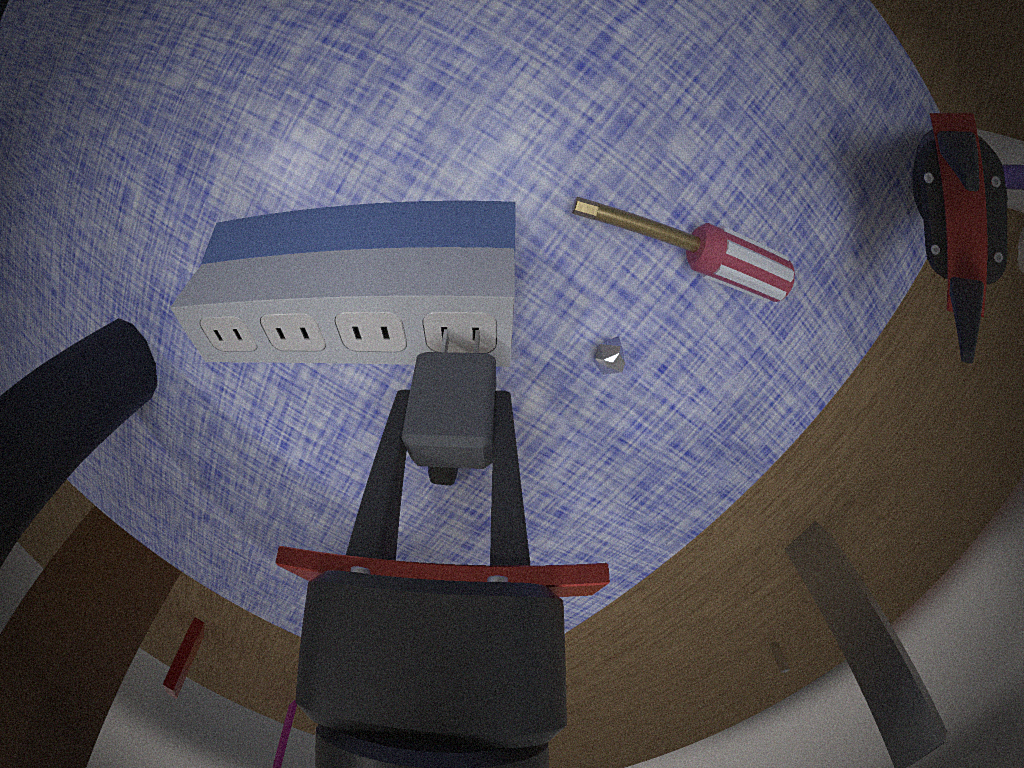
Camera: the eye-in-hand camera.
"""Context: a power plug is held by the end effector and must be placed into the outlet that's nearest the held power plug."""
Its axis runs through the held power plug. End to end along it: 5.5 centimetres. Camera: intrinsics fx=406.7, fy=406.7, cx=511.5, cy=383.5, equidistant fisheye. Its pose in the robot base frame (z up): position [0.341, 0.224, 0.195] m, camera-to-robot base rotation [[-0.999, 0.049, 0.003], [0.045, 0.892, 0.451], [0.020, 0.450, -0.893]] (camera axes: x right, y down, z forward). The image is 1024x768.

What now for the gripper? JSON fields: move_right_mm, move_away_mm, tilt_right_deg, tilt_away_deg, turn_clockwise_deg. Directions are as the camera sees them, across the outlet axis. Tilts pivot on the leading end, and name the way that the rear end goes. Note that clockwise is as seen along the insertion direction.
{"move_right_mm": -0.9, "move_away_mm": 0.4, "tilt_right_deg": 1, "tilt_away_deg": -2, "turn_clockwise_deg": 1}
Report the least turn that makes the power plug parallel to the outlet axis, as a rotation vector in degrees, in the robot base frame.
[2, -1, 0]
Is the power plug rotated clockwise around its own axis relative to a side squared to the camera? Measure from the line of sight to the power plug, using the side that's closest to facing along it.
no
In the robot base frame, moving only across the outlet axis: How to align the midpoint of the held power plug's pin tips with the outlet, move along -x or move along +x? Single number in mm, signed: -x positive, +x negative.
-0.9
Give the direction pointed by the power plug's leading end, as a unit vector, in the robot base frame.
[-0.06, -0.46, -0.88]
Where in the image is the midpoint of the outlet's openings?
x=460, y=333
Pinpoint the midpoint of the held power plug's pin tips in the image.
x=462, y=334
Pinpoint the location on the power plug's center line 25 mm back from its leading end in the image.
x=456, y=384
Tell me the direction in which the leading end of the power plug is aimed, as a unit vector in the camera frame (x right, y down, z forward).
[0.02, -0.81, 0.58]
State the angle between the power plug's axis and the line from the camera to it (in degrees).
48
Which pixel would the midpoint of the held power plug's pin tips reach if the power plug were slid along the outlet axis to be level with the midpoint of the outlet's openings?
x=462, y=333
